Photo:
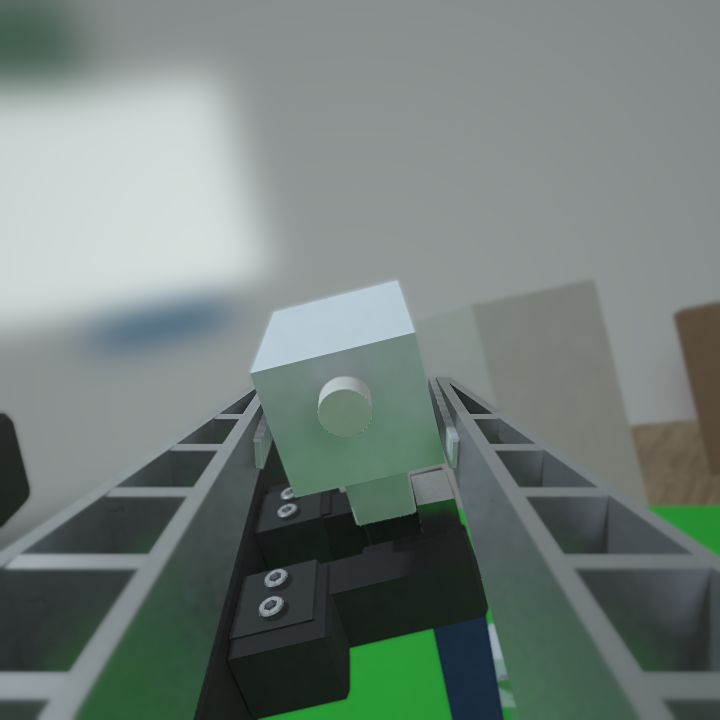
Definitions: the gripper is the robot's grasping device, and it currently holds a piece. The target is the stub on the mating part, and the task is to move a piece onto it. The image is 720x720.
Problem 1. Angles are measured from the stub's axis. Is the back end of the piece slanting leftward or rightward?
It slants leftward.
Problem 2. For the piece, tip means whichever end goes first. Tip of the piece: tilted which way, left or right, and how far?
3° to the right
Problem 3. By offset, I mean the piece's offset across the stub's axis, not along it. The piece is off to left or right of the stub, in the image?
Left
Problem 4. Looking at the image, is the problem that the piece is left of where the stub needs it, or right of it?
It's left of it.
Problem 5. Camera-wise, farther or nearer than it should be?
Nearer
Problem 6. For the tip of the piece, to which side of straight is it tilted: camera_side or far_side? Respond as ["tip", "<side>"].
["tip", "far_side"]
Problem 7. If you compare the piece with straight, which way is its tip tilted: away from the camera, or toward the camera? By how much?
Away from the camera, 4 degrees
